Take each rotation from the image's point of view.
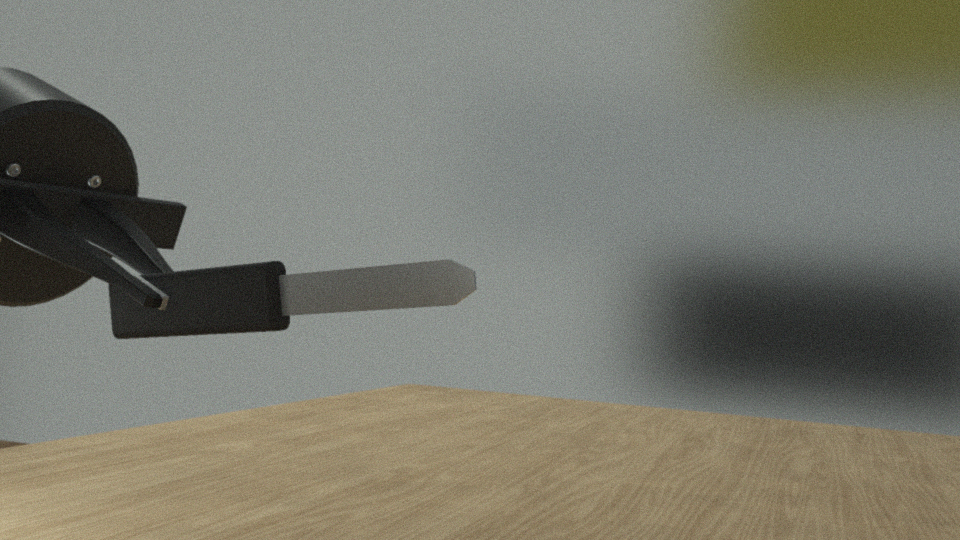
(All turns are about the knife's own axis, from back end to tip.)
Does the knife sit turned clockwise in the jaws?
no
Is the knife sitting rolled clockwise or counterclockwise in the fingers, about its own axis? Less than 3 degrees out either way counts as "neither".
counterclockwise
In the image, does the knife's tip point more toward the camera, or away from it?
toward
